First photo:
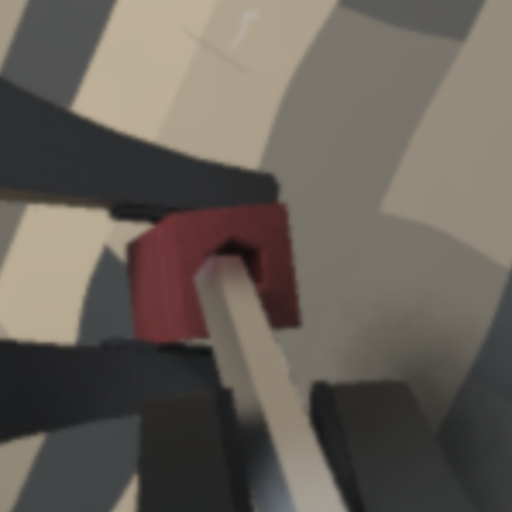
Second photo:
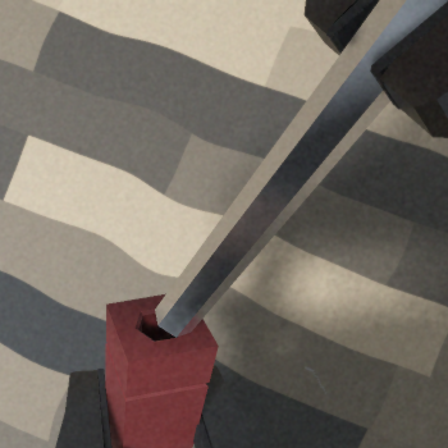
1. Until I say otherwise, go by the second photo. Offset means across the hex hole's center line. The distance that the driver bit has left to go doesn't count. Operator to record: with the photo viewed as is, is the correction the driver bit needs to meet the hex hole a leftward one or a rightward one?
Leftward
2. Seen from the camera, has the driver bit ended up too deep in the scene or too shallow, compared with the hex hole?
Too shallow
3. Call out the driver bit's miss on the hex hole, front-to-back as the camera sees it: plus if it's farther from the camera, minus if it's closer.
-1.2 mm
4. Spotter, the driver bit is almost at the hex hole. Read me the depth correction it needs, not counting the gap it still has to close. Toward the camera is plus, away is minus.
-1.2 mm
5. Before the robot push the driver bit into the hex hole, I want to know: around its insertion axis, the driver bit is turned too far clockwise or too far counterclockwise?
Too far counterclockwise
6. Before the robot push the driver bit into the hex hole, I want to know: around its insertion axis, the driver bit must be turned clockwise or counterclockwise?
Clockwise
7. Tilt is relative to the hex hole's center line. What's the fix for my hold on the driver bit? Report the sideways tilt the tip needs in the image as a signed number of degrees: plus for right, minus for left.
22°
